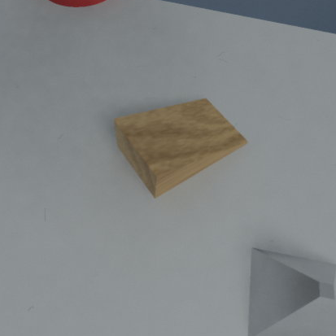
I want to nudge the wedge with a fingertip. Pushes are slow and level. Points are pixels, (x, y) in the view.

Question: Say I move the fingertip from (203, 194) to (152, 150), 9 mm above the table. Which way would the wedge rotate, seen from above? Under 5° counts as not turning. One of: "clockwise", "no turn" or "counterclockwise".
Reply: clockwise
